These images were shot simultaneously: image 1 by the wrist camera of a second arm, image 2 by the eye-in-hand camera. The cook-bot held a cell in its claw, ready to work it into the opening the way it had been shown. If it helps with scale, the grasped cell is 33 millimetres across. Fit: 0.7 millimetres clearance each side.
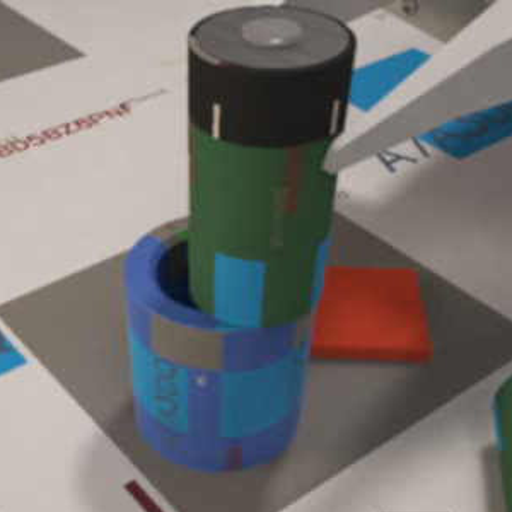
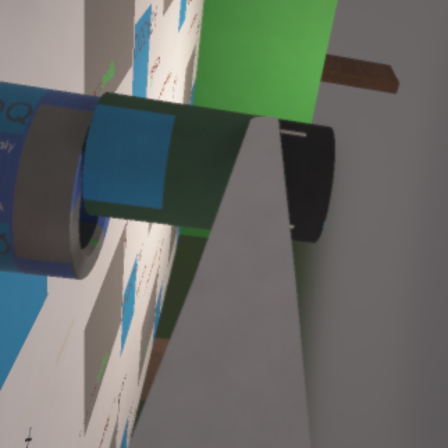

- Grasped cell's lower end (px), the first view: (255, 286)
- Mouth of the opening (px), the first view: (221, 265)
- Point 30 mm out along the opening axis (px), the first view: (224, 159)
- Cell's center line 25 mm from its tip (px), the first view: (260, 198)
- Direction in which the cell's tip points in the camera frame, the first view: [0.01, 0.69, 0.73]
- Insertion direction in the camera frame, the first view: [0.01, 0.69, 0.72]
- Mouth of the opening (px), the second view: (98, 188)
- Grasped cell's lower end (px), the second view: (98, 153)
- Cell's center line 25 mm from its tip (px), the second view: (193, 166)
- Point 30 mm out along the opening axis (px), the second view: (207, 203)
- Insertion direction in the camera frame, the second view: [-0.98, -0.14, -0.15]
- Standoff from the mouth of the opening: 0 mm
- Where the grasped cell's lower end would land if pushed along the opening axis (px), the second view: (98, 153)
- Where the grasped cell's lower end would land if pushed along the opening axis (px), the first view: (255, 286)
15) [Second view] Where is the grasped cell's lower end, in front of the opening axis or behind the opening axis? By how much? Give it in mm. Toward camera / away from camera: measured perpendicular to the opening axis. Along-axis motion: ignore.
7 mm in front
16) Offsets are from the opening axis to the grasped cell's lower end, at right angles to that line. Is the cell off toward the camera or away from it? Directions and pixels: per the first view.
toward
